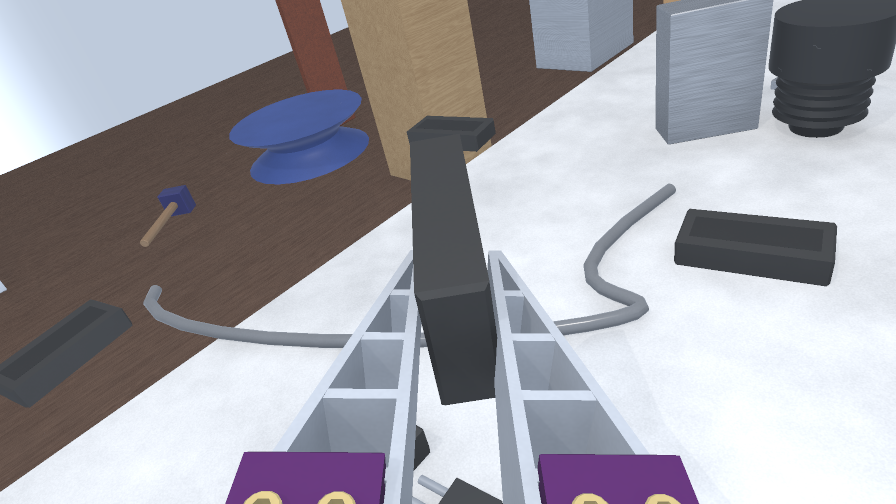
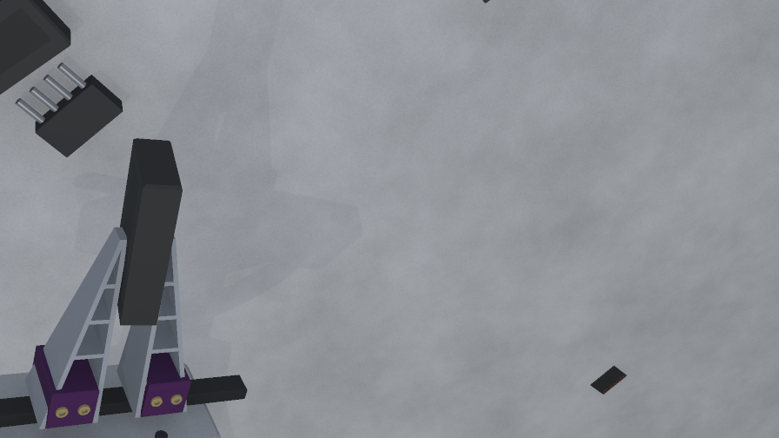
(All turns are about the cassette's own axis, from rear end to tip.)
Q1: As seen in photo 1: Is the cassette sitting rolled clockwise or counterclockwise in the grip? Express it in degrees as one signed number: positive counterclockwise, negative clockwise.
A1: 9.2

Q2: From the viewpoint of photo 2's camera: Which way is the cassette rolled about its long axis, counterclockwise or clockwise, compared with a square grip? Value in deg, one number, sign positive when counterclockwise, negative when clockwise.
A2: -9.2

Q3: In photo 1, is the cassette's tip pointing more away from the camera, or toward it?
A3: away
